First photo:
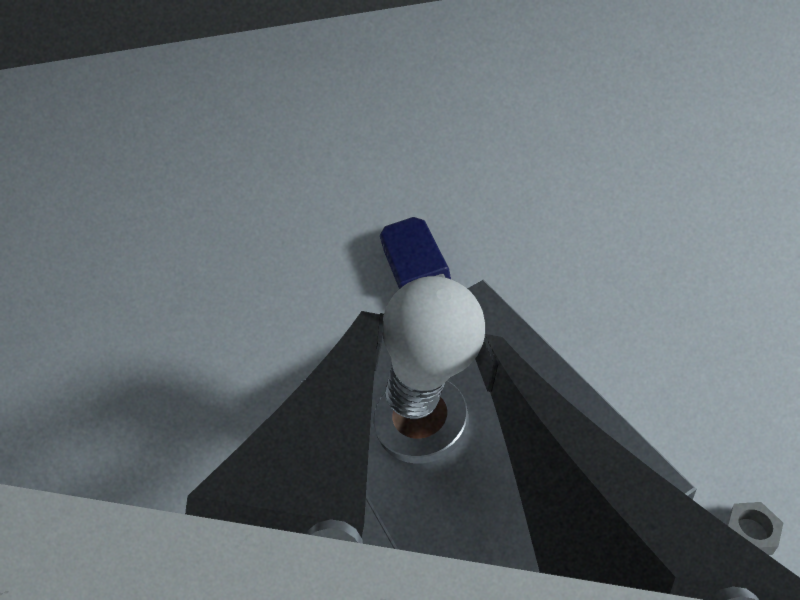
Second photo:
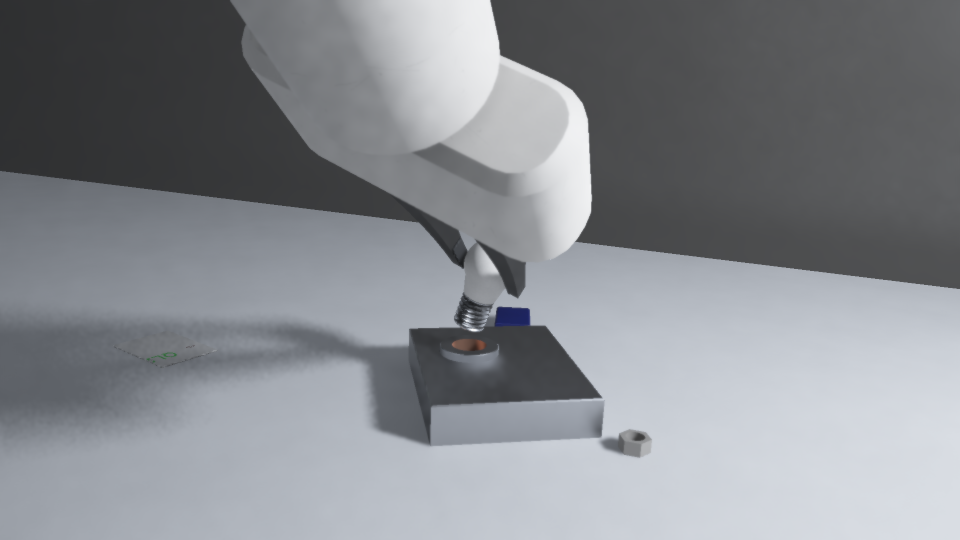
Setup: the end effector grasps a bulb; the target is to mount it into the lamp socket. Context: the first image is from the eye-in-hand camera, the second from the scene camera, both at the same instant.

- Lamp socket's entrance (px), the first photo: (419, 413)
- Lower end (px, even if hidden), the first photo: (411, 395)
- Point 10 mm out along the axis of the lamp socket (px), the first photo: (414, 396)
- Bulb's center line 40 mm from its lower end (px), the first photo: (437, 315)
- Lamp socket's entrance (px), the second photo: (469, 344)
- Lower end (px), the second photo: (468, 323)
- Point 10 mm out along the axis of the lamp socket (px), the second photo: (470, 326)
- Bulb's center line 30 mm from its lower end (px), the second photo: (488, 273)
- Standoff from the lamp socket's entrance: 11.8 mm
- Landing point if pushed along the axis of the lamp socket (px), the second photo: (467, 345)
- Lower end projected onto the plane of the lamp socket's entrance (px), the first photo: (417, 415)
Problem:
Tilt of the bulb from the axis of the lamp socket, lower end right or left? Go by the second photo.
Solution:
Left
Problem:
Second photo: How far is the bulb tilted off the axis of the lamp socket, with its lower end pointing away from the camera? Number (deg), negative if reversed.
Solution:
9
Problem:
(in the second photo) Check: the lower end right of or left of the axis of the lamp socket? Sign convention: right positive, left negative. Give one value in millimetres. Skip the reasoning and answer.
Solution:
-1.0
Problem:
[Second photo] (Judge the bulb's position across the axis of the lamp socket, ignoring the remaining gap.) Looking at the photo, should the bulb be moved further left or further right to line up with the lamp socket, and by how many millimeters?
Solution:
Further right, 1.0 mm
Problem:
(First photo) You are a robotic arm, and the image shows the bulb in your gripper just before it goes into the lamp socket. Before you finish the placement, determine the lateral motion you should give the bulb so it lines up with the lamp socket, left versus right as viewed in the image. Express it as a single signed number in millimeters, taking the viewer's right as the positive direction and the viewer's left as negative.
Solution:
+0.9 mm
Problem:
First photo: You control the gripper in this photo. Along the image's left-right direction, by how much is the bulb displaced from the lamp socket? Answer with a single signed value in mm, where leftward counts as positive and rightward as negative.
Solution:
+0.9 mm
